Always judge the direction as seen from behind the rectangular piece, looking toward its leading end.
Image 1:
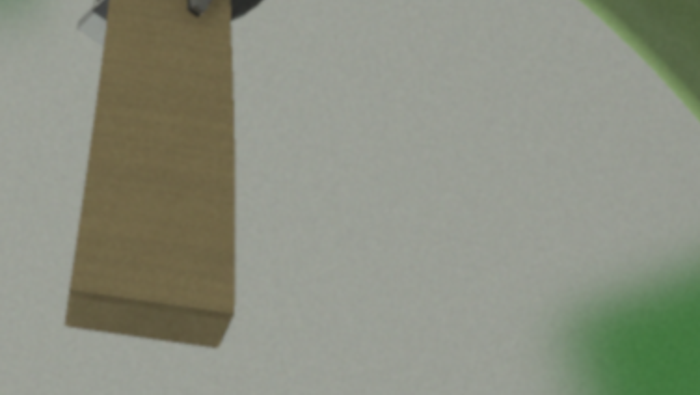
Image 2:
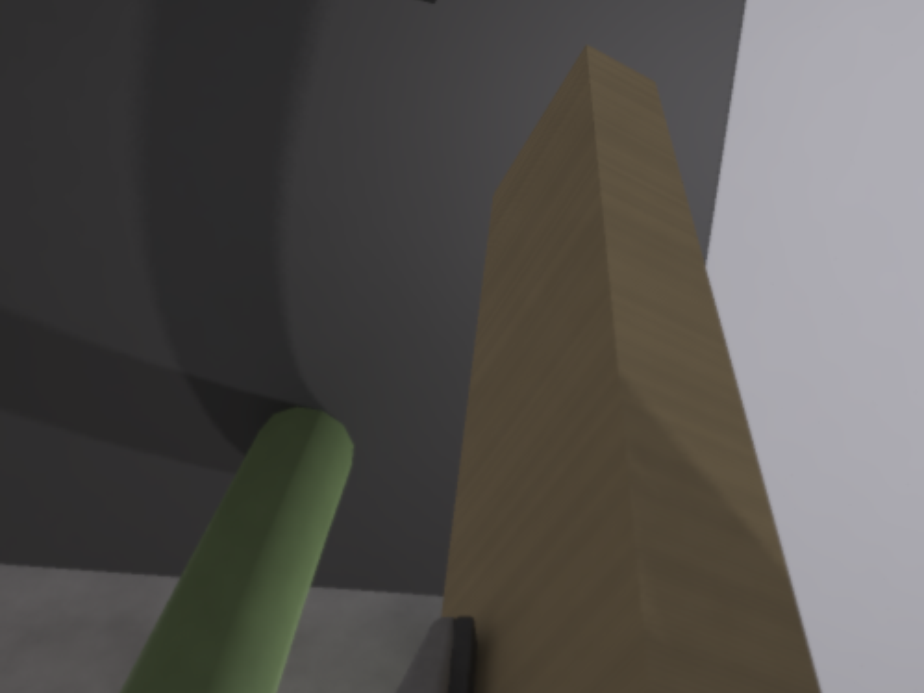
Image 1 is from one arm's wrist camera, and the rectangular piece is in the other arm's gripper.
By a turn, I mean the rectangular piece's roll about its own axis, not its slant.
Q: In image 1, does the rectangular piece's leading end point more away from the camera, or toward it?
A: Toward
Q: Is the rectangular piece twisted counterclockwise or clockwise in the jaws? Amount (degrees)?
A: 32° clockwise
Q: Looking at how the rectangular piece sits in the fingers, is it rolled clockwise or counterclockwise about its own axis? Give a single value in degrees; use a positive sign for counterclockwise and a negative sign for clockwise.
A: -32
